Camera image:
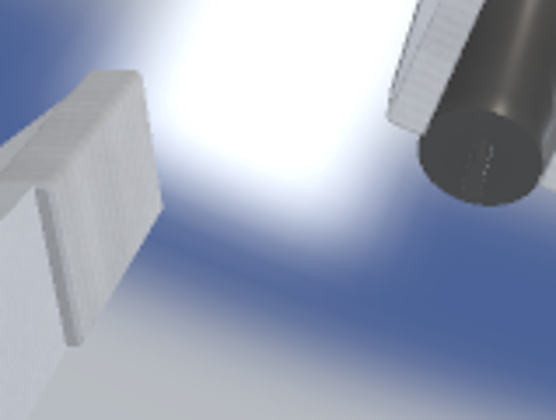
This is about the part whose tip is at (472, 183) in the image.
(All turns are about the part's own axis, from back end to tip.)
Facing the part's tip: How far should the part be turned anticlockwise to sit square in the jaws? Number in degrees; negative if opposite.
-11
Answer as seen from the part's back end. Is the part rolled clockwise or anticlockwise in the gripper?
clockwise
